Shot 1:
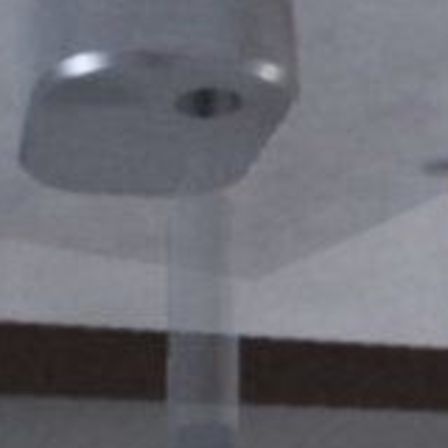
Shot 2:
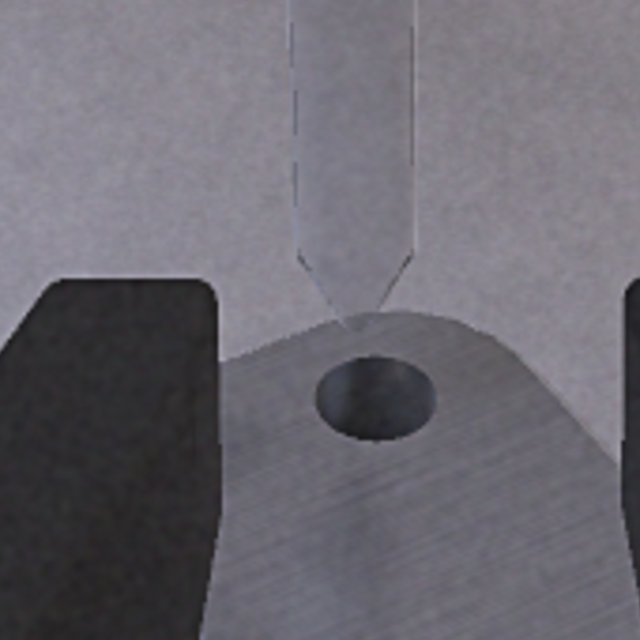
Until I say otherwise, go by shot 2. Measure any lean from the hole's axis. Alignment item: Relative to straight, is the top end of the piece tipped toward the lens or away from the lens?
The top end is tipped 3° toward the lens.
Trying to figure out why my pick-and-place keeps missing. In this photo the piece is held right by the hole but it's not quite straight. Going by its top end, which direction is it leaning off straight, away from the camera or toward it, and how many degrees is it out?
Toward the camera, 3°
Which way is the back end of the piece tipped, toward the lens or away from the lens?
Toward the lens
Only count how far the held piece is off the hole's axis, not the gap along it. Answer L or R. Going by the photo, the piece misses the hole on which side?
L
